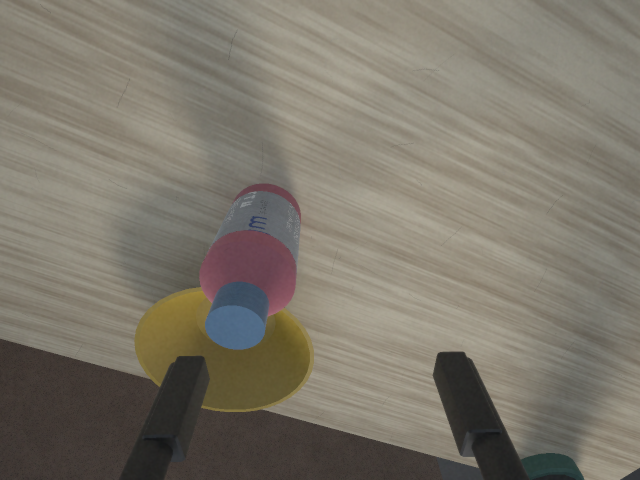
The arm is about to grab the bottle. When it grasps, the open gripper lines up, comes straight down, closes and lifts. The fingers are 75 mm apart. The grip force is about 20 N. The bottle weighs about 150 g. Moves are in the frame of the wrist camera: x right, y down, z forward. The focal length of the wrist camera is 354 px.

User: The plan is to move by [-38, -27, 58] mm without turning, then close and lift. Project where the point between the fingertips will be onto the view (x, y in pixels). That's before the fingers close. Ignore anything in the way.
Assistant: [243, 270]

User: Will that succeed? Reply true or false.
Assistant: false

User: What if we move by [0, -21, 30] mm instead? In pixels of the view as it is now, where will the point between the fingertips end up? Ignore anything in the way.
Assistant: [320, 289]

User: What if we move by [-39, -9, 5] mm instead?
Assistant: [207, 333]
